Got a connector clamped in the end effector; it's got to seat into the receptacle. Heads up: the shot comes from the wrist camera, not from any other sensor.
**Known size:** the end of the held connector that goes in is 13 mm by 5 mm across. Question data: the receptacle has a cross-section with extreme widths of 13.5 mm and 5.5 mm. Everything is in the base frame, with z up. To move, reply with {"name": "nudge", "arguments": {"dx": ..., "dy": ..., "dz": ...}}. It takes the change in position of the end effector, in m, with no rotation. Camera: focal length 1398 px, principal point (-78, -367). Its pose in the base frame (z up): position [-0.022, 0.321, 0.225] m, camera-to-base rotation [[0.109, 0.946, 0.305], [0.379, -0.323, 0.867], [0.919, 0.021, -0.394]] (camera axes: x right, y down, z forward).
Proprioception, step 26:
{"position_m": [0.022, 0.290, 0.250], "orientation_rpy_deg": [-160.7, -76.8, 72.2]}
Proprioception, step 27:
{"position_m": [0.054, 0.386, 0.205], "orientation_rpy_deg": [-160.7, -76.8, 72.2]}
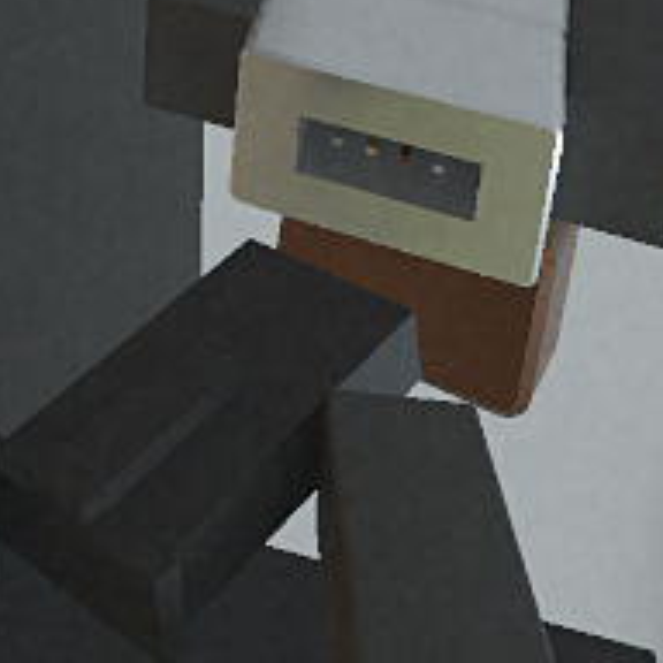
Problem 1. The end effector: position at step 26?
[0.022, 0.290, 0.250]
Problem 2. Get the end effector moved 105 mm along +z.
{"name": "nudge", "arguments": {"dx": 0.000, "dy": 0.000, "dz": 0.105}}
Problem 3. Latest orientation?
[-160.7, -76.8, 72.2]
